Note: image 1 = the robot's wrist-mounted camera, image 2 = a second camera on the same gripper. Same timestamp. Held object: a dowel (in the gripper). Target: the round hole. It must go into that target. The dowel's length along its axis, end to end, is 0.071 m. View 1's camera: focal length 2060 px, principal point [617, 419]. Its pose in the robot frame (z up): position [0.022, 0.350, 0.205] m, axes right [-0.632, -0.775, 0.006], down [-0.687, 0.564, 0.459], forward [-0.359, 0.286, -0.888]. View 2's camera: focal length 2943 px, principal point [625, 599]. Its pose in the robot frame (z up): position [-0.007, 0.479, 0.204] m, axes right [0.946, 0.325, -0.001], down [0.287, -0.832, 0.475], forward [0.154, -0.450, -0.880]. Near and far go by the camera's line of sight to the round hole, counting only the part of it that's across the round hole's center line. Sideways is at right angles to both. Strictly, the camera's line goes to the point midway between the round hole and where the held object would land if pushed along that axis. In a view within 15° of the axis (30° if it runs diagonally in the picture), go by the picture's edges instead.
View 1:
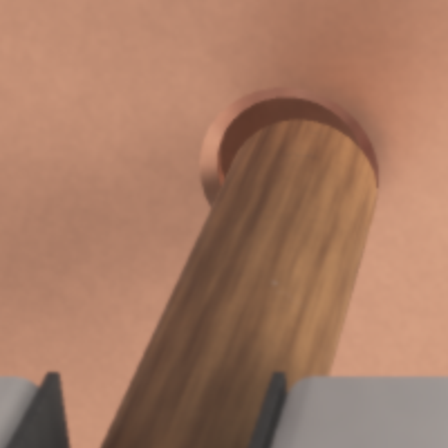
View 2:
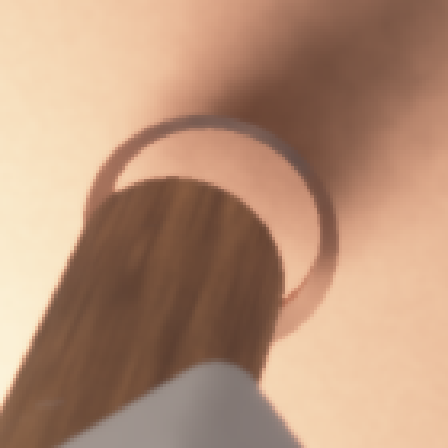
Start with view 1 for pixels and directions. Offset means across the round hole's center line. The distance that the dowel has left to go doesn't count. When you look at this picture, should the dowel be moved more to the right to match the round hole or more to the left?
left

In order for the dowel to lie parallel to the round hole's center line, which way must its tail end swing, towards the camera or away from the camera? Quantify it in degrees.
towards, 0.6°

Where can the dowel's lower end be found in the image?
[303, 190]

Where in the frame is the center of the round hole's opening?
[289, 173]

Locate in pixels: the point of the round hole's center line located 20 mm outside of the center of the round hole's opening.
[254, 265]

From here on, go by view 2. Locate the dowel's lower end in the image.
[179, 277]

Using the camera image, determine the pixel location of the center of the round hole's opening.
[211, 237]

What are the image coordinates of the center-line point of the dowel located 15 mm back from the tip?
[141, 379]

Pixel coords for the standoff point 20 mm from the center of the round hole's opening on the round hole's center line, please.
[164, 374]

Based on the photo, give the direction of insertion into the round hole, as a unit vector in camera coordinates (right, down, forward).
[0.00, -0.48, 0.88]

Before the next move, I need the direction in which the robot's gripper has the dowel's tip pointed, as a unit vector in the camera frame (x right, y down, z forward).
[0.00, -0.47, 0.88]

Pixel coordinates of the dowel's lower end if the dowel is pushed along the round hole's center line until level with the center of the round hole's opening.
[188, 251]

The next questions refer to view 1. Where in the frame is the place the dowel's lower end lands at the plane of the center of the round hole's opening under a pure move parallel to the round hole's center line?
[309, 173]

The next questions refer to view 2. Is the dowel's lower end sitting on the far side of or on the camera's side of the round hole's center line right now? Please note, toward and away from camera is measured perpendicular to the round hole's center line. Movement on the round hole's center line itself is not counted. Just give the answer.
far side

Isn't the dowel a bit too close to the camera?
No

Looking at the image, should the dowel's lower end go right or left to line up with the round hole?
right
